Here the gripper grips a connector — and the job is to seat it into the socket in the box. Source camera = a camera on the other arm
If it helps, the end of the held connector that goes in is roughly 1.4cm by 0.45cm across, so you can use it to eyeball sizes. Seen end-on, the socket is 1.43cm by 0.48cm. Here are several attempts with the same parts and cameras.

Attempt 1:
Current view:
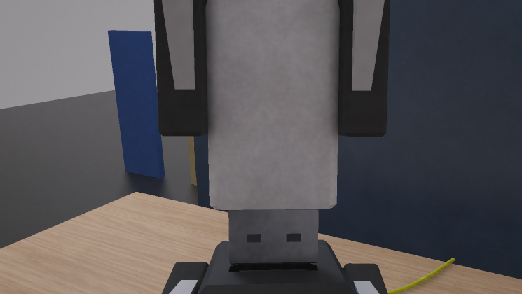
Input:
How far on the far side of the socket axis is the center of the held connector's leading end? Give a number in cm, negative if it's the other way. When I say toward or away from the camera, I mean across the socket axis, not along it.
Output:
0.0
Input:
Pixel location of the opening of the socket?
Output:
[273, 266]
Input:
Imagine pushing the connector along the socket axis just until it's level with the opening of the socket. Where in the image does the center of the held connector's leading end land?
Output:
[273, 266]

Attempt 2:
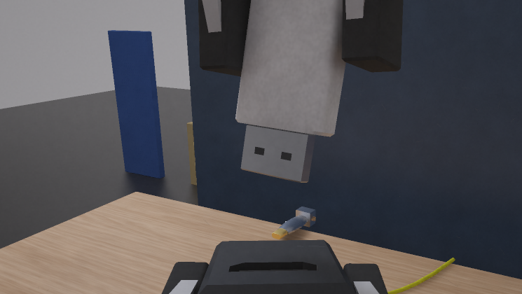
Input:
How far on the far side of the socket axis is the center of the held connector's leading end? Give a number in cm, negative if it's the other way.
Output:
+1.6
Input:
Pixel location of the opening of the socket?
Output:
[273, 266]
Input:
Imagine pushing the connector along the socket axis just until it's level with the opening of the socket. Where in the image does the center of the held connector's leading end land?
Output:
[276, 242]

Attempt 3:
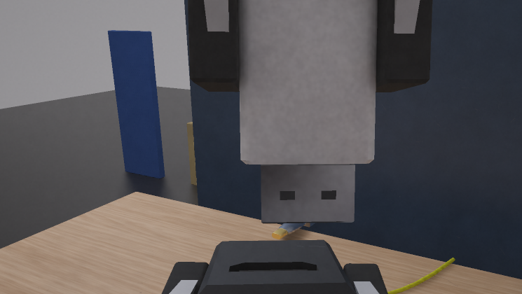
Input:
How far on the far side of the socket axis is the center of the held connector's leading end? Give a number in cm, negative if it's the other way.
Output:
-0.3
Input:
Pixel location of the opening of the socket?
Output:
[273, 266]
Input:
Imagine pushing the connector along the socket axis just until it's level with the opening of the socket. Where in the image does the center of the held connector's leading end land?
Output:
[306, 271]
